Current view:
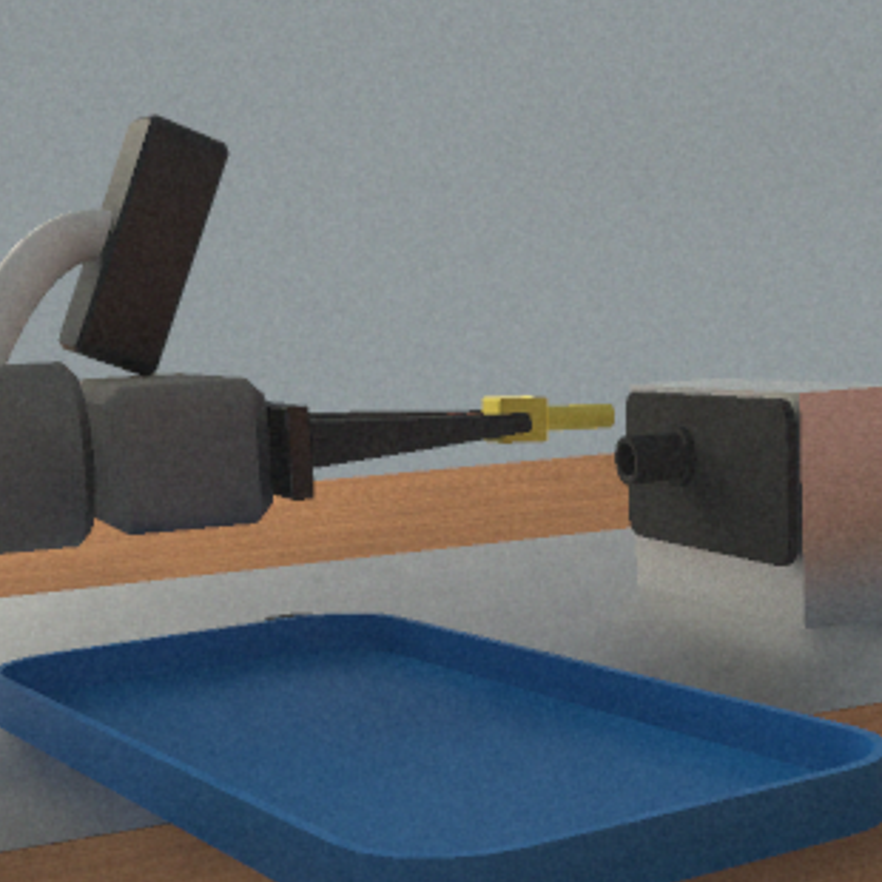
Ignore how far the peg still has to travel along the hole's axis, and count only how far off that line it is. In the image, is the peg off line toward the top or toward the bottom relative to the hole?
Toward the top
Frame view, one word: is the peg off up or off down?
up
